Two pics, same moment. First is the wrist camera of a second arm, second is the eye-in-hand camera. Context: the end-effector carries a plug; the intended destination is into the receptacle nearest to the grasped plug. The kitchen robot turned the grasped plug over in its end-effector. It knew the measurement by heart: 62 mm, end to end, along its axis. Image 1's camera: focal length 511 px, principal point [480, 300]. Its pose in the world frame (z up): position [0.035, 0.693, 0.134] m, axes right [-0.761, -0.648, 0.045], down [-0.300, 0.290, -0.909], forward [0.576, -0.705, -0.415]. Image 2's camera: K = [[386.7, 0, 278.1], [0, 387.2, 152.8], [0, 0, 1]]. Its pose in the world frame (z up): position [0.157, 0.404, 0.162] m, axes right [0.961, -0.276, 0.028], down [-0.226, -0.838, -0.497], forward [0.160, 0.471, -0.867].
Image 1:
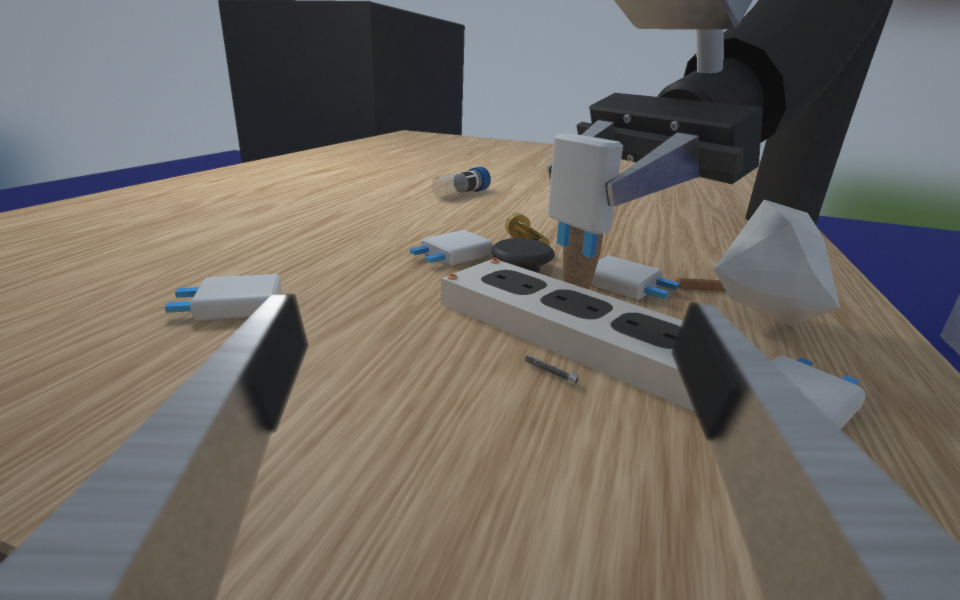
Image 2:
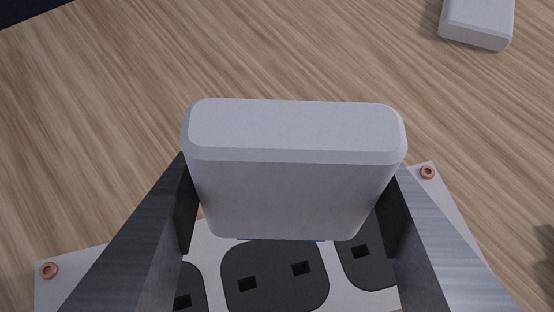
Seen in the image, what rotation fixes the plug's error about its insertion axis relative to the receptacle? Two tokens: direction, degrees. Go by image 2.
anticlockwise 17

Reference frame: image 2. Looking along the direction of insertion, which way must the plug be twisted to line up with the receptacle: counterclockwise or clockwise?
counterclockwise

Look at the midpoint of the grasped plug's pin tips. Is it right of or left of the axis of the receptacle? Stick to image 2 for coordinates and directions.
right

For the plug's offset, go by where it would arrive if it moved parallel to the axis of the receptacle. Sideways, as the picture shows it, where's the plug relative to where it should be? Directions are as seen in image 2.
Too far right

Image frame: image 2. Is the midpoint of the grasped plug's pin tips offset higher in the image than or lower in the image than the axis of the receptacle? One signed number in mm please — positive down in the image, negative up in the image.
-5.4

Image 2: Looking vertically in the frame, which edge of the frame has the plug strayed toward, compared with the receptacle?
The top edge

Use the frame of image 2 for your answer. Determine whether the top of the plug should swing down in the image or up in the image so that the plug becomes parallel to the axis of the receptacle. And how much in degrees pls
down, 1 degree
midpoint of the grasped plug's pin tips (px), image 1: [575, 250]
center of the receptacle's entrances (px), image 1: [576, 303]
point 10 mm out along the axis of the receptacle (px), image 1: [578, 288]
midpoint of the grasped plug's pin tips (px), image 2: [281, 235]
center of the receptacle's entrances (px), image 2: [274, 275]
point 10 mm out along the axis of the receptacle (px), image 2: [275, 269]
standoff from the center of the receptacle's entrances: 34.6 mm
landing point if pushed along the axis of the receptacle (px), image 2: [278, 262]
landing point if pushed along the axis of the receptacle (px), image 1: [568, 304]

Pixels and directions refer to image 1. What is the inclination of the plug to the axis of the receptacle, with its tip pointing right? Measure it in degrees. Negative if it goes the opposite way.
+1

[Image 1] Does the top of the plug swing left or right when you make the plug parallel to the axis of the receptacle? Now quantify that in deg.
right, 1 degree
